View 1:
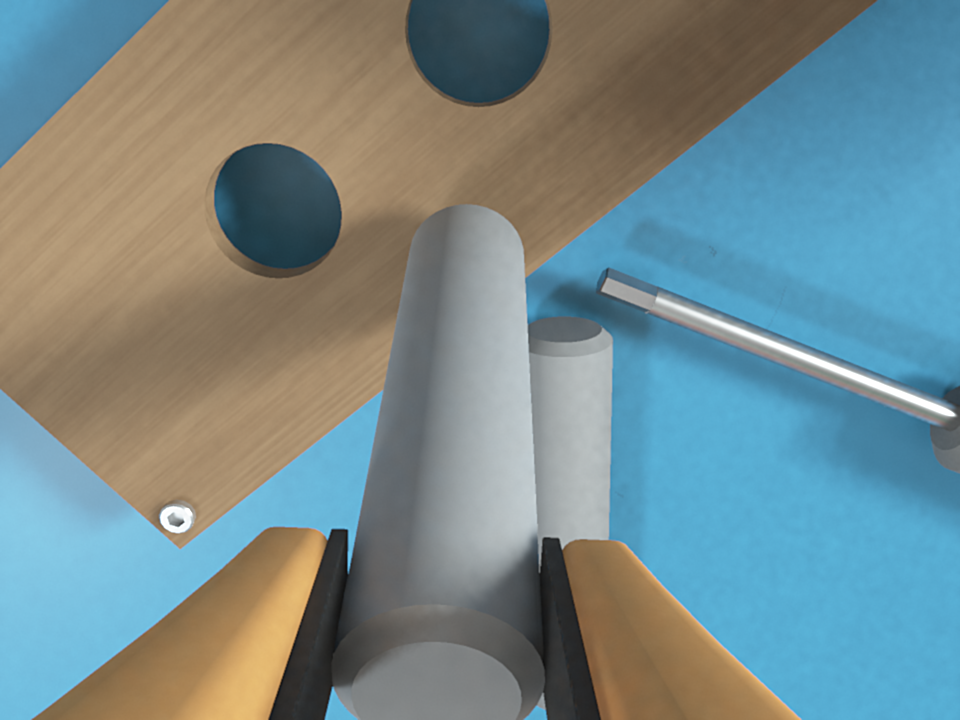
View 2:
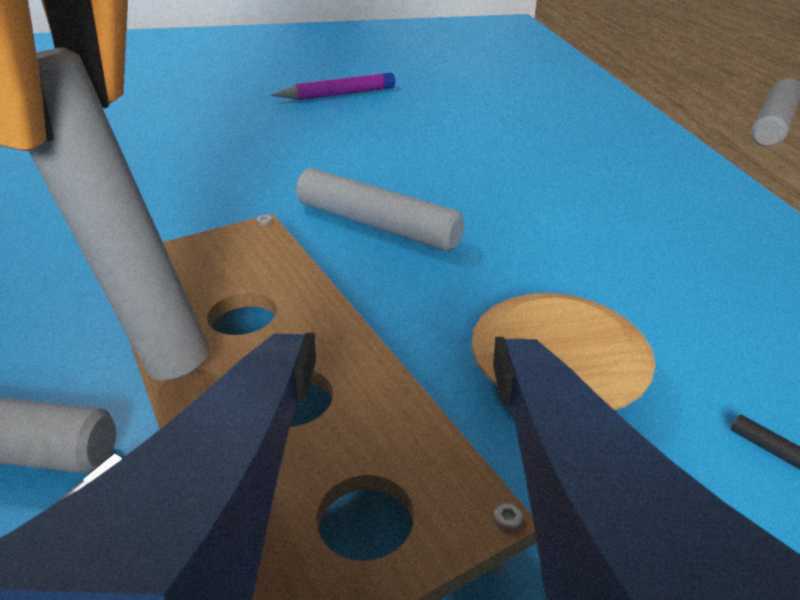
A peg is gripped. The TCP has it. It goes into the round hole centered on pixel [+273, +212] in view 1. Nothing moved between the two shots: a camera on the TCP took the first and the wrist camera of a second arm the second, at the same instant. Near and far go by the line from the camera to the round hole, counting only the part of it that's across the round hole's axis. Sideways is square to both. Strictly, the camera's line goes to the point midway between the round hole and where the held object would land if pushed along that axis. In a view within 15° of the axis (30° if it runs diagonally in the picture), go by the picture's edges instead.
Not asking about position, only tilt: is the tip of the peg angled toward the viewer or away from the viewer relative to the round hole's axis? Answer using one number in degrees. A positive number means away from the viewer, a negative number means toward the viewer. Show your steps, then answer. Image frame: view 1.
Tip at (467, 252)
50 mm back along its center line: (453, 444)
If it were straight, that would be at (462, 372)
The difference has a component of 71.9 px away from the viewer
At about 8.28 px/mm, that's 71.9 / 8.28 = 8.7 mm
Its tail end leans asin(8.7 / 50) = 10° that way, so its tip points toward the viewer
So: -10
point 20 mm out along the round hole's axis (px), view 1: (244, 243)
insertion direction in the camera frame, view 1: [0.00, -0.37, 0.93]
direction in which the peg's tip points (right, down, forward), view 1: [0.02, -0.54, 0.84]
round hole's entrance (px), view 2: (242, 313)
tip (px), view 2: (180, 363)
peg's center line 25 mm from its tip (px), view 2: (145, 290)
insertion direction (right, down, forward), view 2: [0.01, 0.80, 0.60]
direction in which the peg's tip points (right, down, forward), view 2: [0.18, 0.82, 0.54]
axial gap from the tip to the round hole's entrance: 5.7 mm
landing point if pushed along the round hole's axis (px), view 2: (185, 378)
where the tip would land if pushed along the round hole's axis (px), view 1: (467, 243)
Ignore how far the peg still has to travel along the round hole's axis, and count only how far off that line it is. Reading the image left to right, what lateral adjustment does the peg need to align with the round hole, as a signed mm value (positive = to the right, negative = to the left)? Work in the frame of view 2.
+20.8 mm
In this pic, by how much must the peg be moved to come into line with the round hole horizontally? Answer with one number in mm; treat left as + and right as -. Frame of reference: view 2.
-20.8 mm
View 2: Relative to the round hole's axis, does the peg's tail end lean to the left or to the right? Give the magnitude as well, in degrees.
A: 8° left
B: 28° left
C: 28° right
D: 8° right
A
